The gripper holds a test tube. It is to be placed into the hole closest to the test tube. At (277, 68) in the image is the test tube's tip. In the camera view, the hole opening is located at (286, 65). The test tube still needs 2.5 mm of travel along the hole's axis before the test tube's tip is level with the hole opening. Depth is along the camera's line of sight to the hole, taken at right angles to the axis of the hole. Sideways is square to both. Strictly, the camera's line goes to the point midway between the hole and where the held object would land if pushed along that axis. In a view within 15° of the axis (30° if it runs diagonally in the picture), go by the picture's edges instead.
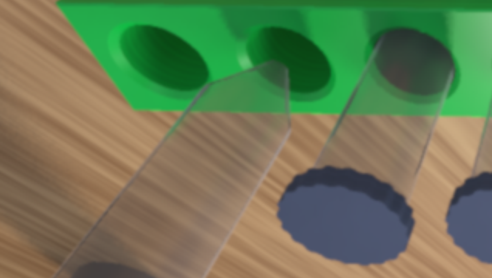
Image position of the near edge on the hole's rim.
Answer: (303, 40)

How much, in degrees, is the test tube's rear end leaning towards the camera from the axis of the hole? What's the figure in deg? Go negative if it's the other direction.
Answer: 0

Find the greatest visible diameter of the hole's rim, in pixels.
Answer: 92 px

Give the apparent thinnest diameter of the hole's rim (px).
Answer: 57 px

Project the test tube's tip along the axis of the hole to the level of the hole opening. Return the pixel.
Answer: (280, 63)

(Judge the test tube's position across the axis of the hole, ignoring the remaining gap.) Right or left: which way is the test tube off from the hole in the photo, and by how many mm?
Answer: Left, 1.6 mm

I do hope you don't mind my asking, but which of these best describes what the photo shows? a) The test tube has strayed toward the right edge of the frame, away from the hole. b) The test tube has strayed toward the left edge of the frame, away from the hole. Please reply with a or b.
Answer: b

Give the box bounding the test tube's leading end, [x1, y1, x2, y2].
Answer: [266, 60, 287, 76]

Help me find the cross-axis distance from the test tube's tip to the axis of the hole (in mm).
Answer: 1.7 mm
